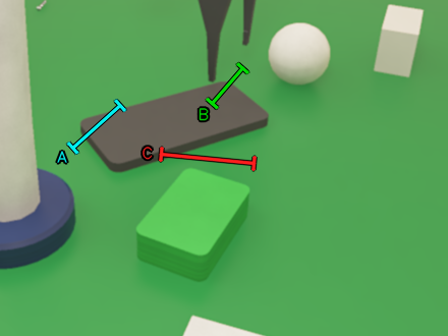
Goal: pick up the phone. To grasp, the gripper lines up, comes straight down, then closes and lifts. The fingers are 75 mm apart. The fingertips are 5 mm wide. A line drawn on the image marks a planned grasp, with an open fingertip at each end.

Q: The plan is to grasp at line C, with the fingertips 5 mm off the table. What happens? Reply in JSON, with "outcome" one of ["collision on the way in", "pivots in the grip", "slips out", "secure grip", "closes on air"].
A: {"outcome": "collision on the way in"}
